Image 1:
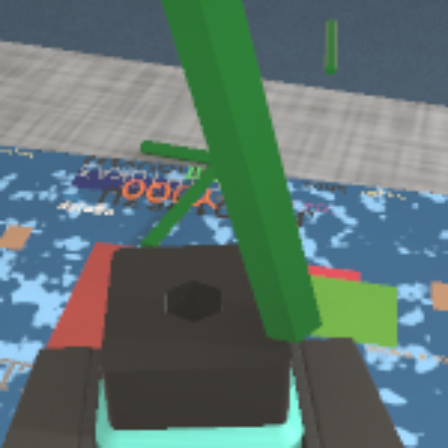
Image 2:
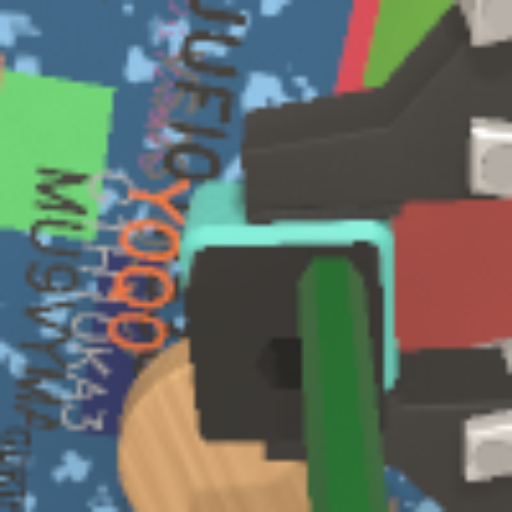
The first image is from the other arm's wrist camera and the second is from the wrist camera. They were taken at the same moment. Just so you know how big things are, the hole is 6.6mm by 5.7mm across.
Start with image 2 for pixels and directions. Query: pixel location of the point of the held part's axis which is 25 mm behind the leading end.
(346, 481)
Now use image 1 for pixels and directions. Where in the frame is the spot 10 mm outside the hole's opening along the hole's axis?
(190, 221)
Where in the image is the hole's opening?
(193, 300)
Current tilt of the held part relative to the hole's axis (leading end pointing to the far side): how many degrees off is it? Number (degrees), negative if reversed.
4
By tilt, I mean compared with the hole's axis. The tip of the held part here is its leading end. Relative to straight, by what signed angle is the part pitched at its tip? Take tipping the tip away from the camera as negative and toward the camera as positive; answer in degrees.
-4°
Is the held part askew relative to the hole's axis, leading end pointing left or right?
right
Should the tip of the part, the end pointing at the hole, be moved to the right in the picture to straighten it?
No
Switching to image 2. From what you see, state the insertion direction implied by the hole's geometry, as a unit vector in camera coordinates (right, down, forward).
[-0.01, -0.50, 0.87]
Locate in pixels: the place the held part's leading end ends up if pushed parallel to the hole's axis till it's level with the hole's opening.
(330, 274)
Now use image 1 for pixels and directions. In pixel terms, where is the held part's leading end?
(293, 322)
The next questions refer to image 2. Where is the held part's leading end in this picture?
(330, 278)
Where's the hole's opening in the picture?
(287, 364)
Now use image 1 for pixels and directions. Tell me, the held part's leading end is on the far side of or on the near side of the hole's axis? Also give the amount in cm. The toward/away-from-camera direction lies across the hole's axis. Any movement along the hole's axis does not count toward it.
near side, 0.37 cm
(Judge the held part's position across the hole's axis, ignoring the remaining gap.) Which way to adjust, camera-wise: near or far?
Far.
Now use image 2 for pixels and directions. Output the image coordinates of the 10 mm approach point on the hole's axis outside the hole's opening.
(284, 419)
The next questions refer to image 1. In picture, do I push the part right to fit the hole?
No
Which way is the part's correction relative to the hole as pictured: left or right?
Left
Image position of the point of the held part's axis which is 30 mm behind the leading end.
(215, 45)
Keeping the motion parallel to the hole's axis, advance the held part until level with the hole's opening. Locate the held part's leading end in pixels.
(292, 328)
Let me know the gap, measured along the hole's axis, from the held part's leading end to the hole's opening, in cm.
0.08 cm
